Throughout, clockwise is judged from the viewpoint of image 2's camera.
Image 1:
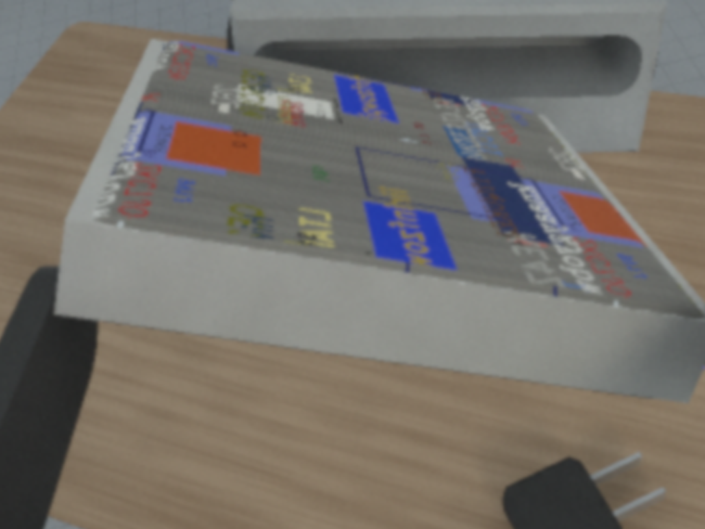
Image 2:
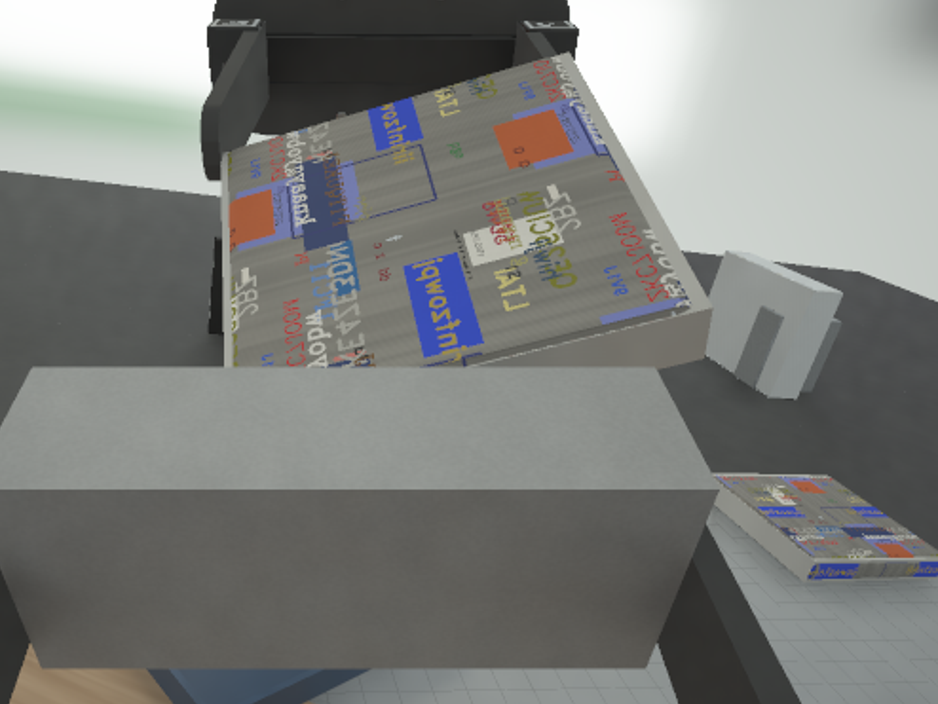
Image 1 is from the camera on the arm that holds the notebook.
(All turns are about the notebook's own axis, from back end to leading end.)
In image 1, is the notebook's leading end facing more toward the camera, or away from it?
away

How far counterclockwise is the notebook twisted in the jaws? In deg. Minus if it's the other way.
14
